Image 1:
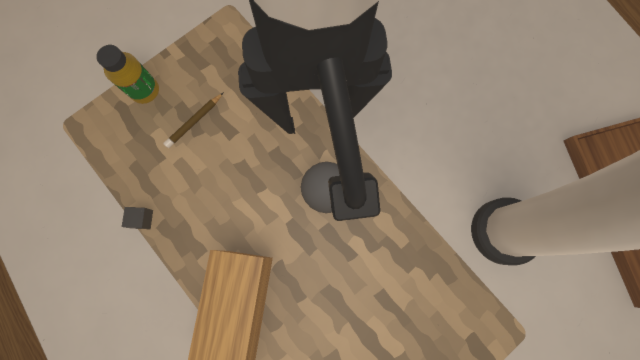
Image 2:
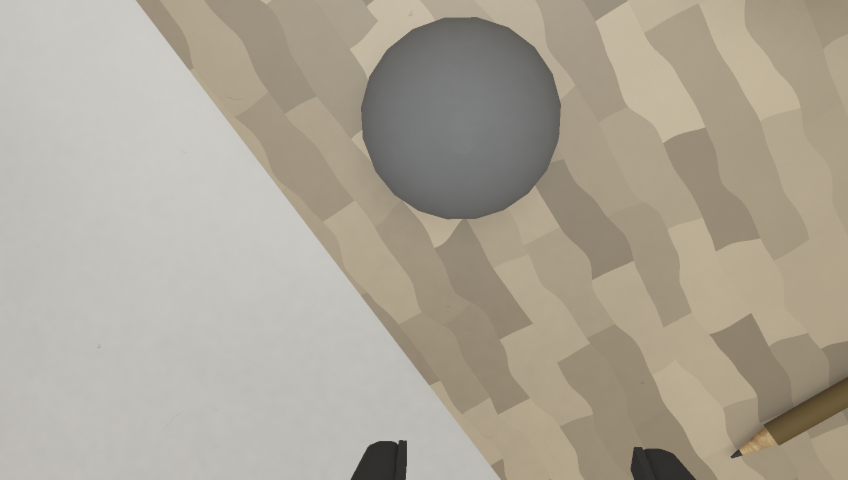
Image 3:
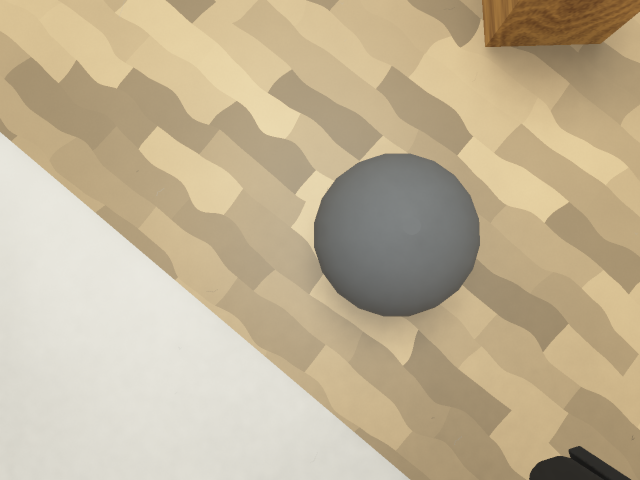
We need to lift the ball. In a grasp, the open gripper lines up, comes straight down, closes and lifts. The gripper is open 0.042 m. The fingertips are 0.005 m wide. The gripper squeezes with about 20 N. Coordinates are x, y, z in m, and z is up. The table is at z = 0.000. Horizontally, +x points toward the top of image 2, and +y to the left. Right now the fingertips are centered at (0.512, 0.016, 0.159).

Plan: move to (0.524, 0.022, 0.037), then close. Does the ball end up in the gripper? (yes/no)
no

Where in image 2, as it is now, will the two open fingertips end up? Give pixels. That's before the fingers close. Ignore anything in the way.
(408, 192) and (527, 194)

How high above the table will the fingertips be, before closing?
0.037 m
